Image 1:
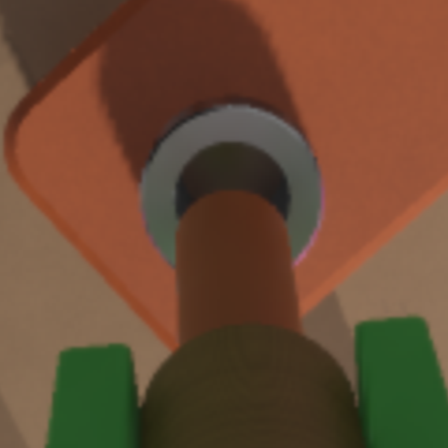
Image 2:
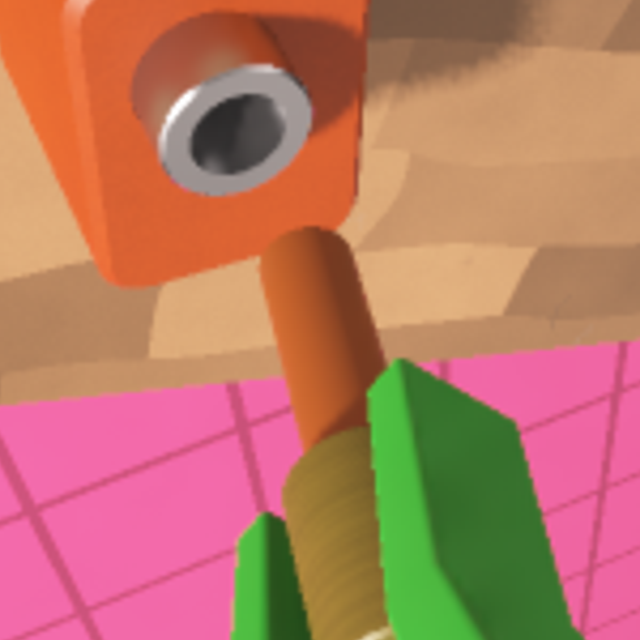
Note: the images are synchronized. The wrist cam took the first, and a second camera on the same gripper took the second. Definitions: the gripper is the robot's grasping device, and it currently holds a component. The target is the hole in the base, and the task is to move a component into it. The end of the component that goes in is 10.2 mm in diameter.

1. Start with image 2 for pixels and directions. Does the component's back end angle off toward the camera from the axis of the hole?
yes
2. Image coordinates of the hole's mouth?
[238, 135]
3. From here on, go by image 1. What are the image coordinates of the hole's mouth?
[232, 199]
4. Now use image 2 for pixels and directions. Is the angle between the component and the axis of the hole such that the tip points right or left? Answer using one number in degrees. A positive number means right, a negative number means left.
9
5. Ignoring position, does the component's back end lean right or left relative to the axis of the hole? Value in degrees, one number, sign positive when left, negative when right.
9
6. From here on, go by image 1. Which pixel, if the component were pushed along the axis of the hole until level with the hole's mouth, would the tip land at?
[231, 205]
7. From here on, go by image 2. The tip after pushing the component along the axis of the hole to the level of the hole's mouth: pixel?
[235, 133]
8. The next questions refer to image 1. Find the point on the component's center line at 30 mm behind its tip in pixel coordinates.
[247, 405]
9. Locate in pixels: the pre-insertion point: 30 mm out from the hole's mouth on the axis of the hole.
[232, 253]
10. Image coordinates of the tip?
[231, 240]
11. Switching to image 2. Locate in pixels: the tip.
[305, 262]
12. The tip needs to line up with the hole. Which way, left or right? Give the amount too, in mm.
right, 0.2 mm
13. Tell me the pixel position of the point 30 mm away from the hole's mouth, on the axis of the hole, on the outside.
[344, 329]
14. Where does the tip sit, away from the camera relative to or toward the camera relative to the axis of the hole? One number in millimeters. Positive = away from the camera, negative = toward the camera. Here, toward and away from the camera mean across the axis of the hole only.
-0.6
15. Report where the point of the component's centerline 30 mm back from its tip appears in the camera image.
[362, 467]
